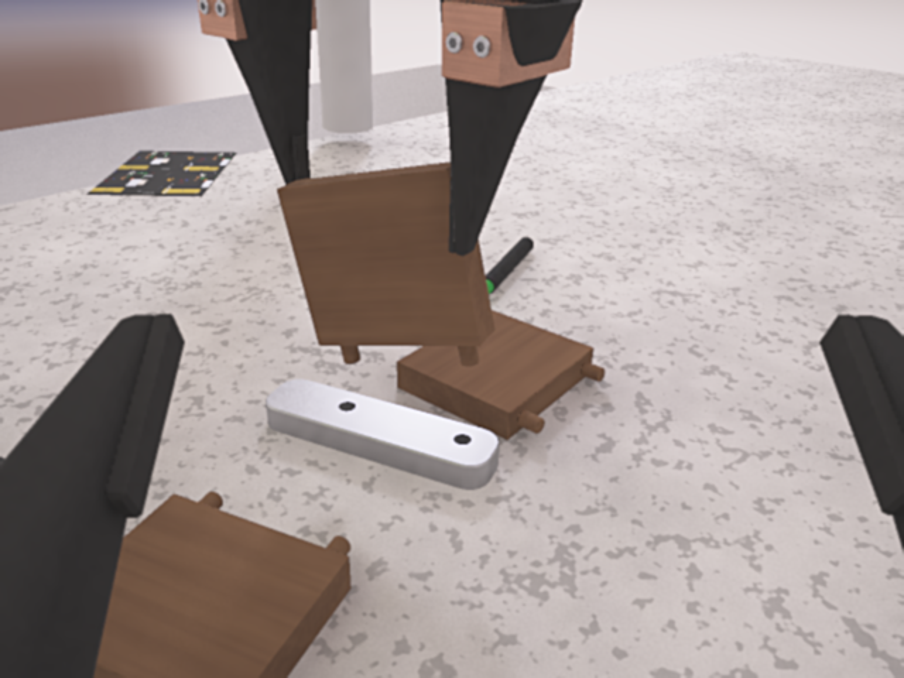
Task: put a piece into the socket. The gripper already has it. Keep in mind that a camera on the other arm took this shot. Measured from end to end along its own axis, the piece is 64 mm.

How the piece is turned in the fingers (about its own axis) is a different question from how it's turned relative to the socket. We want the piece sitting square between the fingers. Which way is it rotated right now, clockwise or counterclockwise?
Right now it's rotated counterclockwise, by 14°.

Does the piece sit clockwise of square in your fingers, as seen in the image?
No
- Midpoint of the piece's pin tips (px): [409, 362]
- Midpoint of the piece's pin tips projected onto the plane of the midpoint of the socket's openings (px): [409, 424]
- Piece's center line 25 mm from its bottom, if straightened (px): [409, 296]

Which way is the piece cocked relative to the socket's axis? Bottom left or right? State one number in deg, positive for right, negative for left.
12

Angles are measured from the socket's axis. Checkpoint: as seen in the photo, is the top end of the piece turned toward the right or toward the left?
left

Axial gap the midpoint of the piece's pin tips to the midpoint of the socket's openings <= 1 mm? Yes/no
No
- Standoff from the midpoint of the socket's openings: 25.7 mm
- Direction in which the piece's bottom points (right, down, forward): [0.18, 0.91, 0.36]
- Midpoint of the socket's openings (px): [403, 422]

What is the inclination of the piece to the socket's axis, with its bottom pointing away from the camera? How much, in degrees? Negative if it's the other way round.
-9

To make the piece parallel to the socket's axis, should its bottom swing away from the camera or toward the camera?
Away
